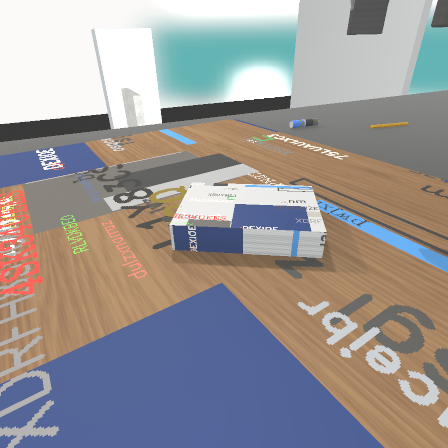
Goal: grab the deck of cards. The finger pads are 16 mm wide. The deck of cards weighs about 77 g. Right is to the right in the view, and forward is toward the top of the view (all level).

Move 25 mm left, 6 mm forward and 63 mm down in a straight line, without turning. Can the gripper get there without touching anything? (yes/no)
yes
